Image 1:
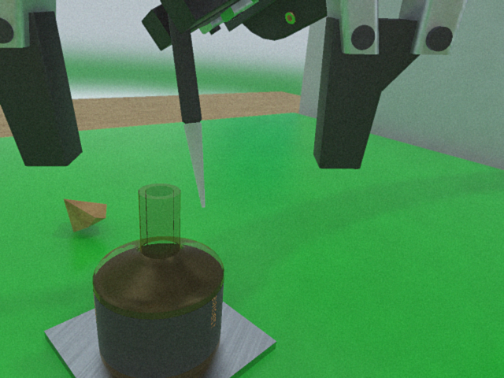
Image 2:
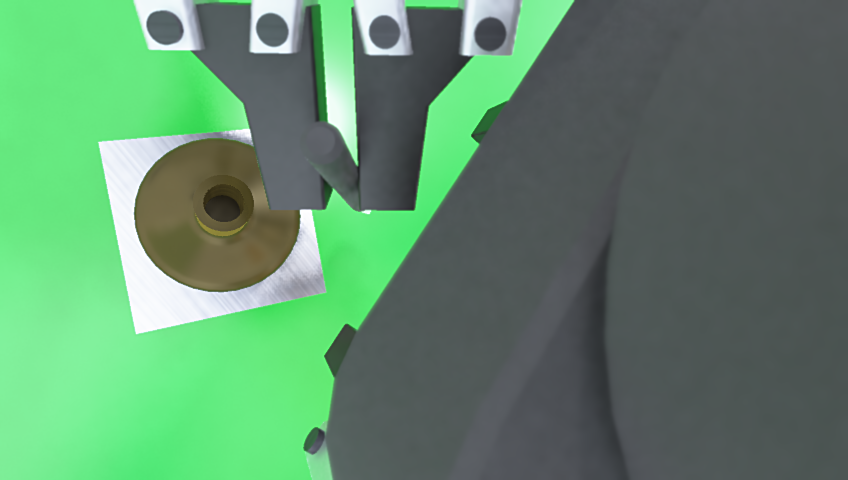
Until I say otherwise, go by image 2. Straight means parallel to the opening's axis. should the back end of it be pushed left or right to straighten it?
right
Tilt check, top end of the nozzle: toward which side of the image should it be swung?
Right
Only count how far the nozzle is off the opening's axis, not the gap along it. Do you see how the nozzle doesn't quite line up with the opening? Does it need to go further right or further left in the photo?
It needs to go further left.
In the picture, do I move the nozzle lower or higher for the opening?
Move it higher in the picture.
